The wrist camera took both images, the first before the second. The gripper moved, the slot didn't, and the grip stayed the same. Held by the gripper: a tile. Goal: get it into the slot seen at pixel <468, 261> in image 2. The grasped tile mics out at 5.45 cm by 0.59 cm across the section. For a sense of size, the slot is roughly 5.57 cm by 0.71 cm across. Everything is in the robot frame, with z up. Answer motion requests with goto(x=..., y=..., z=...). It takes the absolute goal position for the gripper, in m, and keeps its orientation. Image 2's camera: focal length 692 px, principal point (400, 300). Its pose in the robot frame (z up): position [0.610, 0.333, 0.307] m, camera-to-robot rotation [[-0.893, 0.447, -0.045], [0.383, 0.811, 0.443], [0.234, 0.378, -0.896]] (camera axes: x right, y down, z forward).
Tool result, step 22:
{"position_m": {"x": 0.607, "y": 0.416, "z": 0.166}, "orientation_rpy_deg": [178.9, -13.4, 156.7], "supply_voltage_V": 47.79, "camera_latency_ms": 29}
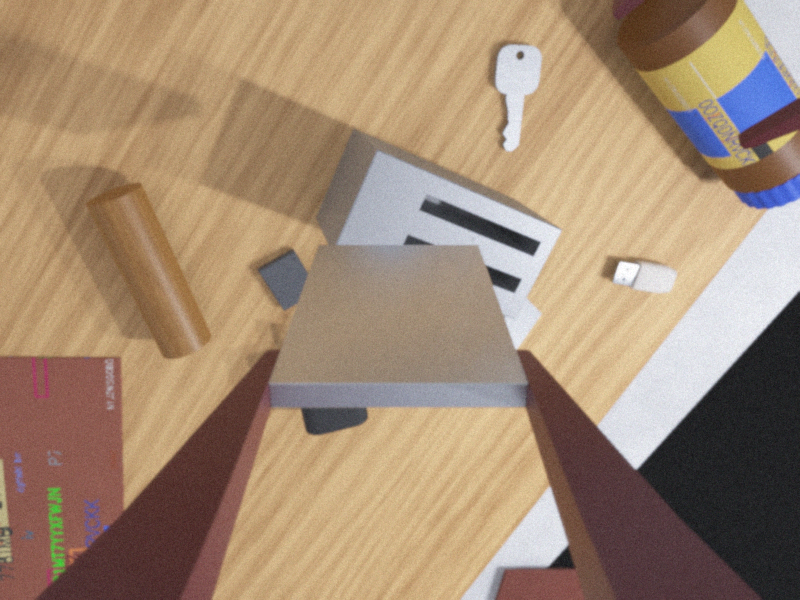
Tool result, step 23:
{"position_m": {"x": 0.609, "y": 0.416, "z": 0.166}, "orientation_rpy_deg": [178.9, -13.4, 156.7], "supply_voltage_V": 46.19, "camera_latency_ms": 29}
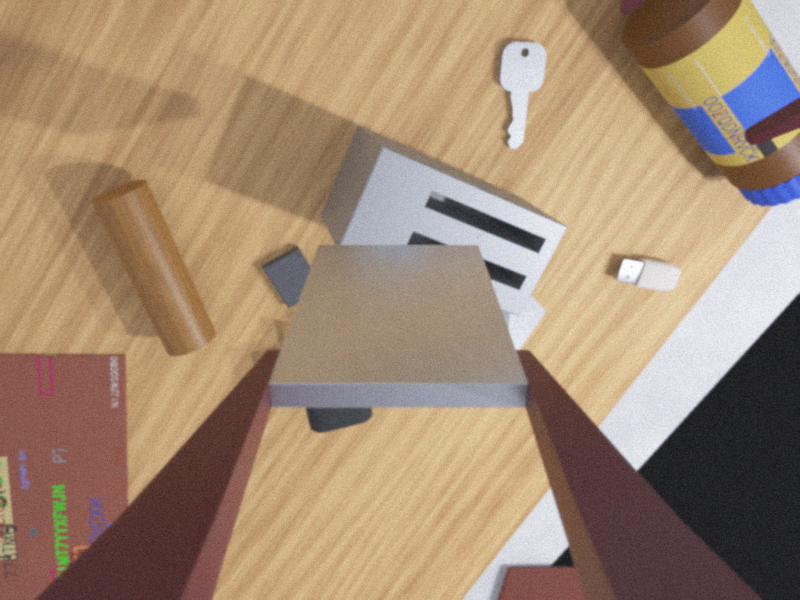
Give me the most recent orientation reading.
[178.9, -13.4, 156.7]

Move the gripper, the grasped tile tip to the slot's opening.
goto(x=0.581, y=0.449, z=0.130)
